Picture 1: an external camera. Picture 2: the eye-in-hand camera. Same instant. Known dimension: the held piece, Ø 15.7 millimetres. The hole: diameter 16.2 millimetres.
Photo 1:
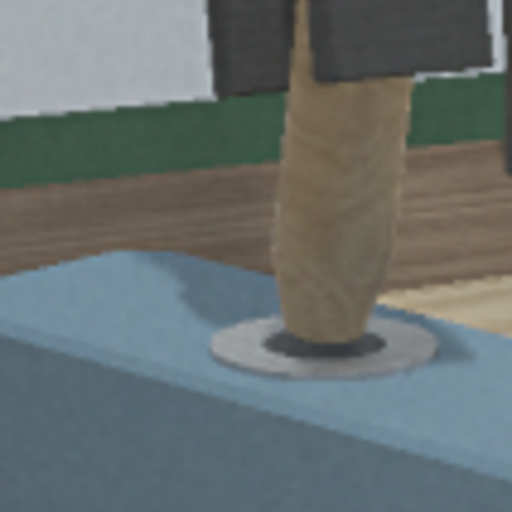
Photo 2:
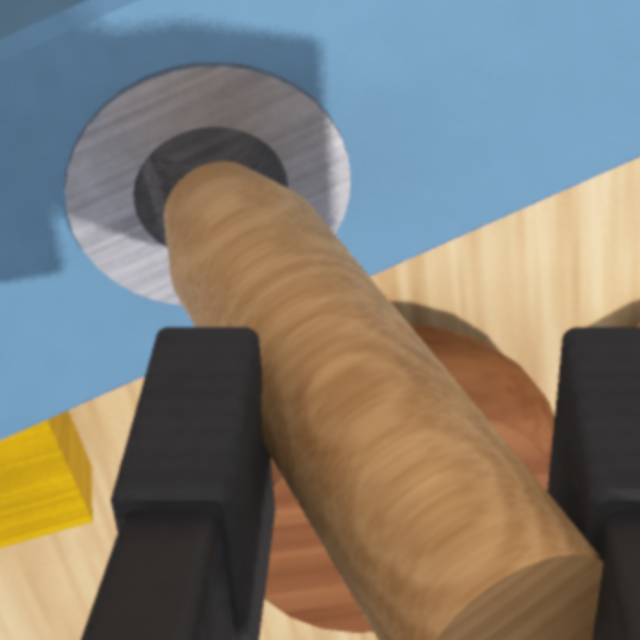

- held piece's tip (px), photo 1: (324, 323)
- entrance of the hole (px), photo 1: (324, 343)
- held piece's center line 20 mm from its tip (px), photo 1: (340, 180)
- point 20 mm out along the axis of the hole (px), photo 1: (324, 188)
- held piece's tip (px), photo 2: (214, 207)
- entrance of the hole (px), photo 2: (212, 194)
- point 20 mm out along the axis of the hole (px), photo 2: (233, 310)
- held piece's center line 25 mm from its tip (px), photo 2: (312, 347)
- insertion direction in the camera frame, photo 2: [-0.23, -0.55, 0.80]
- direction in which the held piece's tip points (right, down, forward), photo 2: [-0.47, -0.51, 0.73]
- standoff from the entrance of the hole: 3 mm
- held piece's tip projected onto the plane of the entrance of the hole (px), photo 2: (212, 194)
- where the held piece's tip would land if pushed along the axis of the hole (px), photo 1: (324, 343)
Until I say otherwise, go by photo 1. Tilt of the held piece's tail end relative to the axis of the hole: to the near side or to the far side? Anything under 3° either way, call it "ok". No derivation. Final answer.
near side
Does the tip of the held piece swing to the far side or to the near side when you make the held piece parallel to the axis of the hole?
near side
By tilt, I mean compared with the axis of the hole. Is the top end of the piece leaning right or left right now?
Right
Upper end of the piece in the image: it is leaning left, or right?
right
